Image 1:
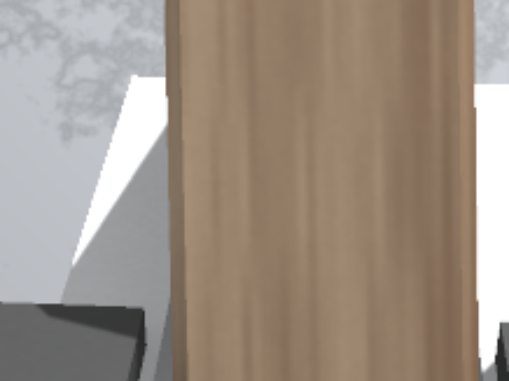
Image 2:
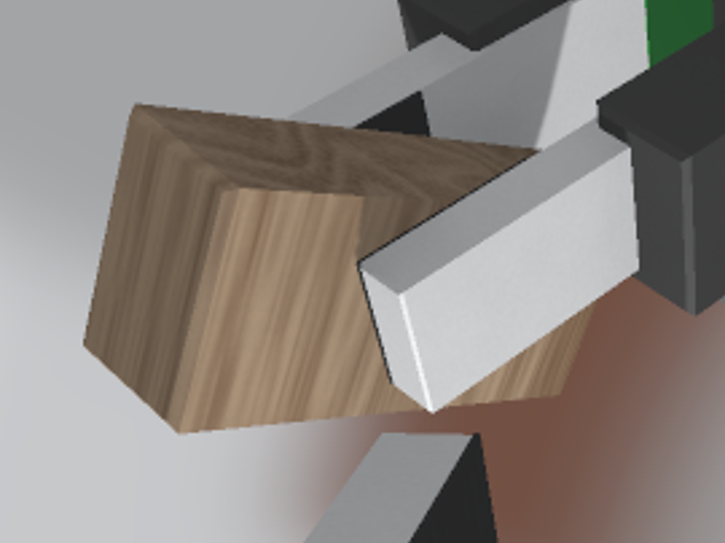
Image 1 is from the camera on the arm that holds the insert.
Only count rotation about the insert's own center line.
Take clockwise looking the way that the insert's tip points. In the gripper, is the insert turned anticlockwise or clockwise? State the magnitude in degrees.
3° anticlockwise
